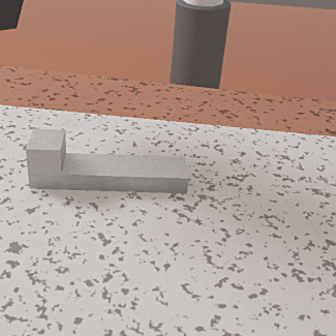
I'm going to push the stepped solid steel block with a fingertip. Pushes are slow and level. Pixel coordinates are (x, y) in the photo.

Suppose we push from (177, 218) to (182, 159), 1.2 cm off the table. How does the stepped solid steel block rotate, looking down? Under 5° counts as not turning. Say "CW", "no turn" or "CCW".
CCW
